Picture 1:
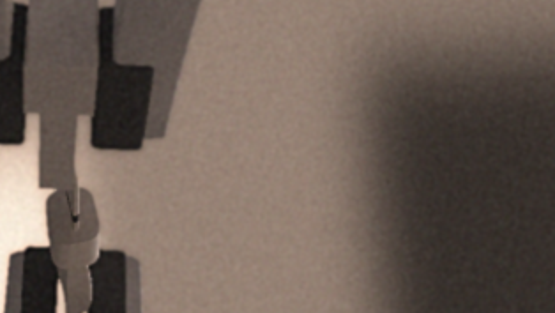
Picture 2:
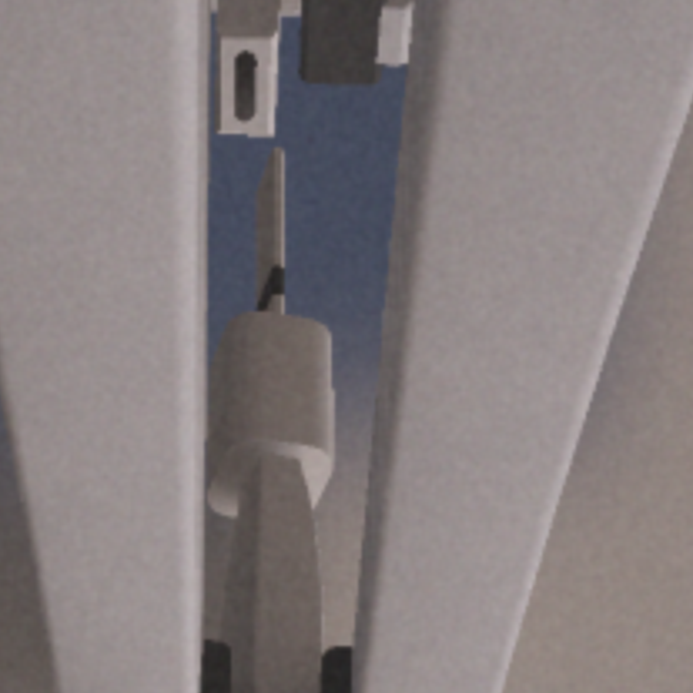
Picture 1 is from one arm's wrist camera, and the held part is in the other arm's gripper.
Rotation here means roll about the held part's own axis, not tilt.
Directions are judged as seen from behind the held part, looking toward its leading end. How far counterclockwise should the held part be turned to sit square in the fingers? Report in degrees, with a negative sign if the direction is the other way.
14

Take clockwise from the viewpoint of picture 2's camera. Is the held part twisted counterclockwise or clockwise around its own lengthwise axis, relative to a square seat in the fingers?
Clockwise

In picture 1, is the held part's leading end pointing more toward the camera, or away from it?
Toward

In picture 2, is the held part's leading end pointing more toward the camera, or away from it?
Away
